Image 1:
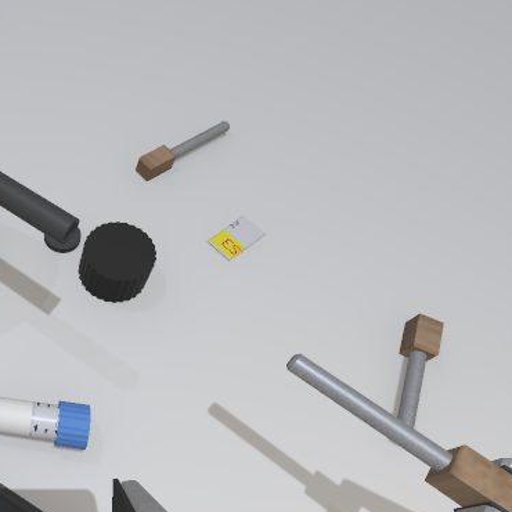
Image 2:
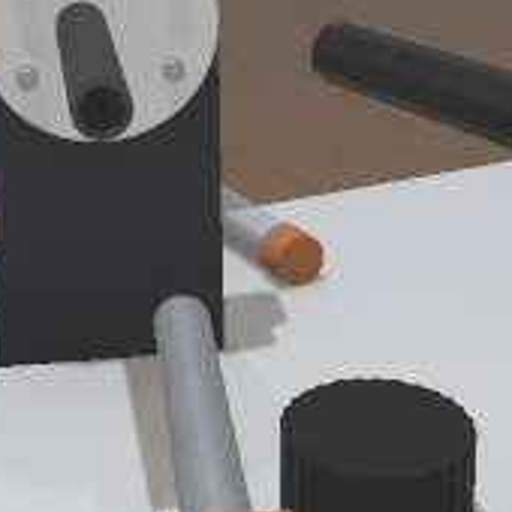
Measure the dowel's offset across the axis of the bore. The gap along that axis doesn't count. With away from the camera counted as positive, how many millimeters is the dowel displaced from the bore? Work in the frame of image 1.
1.7 mm
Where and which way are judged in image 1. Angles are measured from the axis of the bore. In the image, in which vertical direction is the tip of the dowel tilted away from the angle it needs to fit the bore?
Up
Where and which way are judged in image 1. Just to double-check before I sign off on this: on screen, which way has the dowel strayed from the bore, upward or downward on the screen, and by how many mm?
Upward, 2.7 mm
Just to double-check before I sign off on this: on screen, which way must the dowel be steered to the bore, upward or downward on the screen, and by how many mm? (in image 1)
Downward, 2.7 mm
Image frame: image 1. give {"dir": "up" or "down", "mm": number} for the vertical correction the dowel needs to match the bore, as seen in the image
{"dir": "down", "mm": 2.7}
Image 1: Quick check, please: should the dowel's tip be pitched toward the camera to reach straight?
Yes
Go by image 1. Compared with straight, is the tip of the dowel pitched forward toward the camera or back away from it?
The tip is pitched back away from the camera.
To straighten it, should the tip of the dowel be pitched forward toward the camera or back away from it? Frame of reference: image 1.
The tip should be pitched forward toward the camera.
